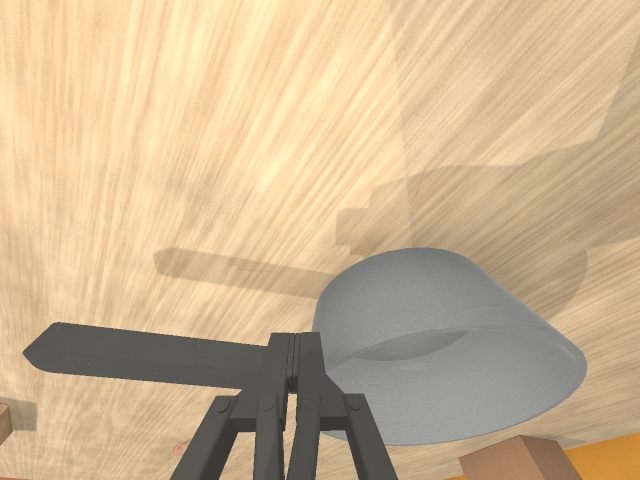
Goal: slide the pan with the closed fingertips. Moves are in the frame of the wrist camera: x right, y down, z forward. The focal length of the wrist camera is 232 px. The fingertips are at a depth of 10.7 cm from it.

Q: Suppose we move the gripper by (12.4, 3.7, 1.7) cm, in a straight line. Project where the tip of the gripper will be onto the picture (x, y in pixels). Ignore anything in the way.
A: (531, 397)

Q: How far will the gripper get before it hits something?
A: About 0.7 cm

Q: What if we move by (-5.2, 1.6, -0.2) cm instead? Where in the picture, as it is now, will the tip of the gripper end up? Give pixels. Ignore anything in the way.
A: (180, 378)

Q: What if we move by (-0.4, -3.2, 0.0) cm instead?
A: (287, 270)
